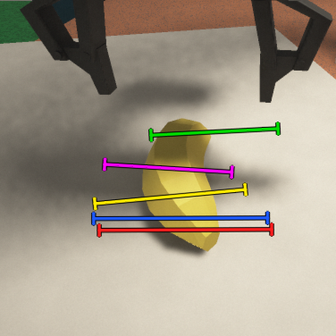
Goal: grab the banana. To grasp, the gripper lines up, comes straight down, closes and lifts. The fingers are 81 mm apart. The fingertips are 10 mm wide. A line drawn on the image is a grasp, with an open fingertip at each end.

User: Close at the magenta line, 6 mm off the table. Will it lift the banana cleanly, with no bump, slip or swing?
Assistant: Yes
